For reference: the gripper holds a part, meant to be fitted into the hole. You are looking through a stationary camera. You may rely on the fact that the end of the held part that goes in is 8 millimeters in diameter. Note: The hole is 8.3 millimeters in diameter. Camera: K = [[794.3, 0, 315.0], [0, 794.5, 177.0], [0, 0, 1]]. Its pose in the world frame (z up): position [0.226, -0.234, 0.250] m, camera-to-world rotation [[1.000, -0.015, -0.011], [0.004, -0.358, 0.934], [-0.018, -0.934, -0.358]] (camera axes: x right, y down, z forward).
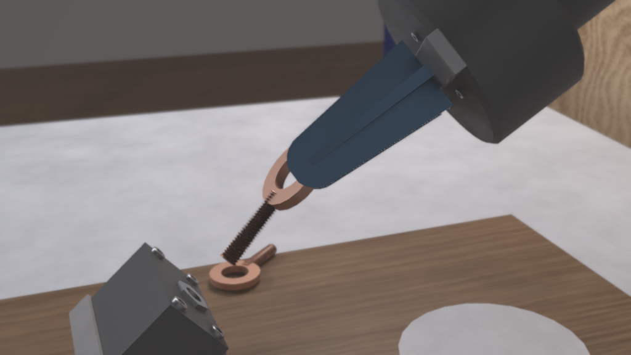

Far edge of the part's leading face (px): (228, 259)

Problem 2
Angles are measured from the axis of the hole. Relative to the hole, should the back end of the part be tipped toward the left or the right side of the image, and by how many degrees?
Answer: Toward the right side, 6 degrees

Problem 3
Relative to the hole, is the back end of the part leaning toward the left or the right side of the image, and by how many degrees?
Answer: Toward the left side, 6 degrees

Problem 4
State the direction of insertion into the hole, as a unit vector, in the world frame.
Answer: [-0.71, -0.27, -0.65]
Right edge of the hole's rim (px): (201, 301)
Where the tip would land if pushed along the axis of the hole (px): (194, 294)
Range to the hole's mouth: 32.9 cm
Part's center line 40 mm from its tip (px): (287, 183)

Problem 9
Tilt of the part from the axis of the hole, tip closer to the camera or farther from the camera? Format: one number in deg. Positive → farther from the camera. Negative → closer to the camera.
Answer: -3

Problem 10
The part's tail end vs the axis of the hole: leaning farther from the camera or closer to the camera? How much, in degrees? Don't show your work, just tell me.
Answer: Farther, 3°
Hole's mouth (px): (193, 294)
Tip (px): (227, 260)
